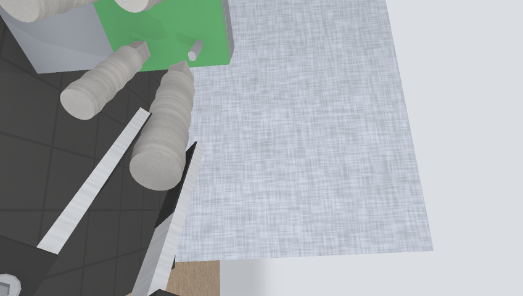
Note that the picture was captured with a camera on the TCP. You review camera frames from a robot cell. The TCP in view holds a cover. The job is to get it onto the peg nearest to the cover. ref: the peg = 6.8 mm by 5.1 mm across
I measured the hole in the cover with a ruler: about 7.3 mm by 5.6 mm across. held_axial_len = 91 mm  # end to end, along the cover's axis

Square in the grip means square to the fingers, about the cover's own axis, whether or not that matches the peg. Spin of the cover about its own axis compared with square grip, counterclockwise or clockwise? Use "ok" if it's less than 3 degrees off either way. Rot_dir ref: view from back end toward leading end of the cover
Clockwise
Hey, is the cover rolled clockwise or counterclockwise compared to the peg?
Counterclockwise
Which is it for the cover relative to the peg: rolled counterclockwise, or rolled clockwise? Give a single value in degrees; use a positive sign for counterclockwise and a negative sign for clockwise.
12
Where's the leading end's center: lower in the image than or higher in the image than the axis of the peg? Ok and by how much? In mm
0.0 mm
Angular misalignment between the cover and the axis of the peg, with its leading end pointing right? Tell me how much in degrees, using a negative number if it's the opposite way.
-8
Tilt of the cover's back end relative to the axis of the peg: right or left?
Right
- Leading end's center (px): (182, 72)
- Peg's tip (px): (191, 56)
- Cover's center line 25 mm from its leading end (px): (177, 89)
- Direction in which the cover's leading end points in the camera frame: [-0.15, -0.59, 0.79]
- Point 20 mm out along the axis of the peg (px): (185, 66)
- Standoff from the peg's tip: 28.7 mm
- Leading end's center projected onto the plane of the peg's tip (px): (192, 56)
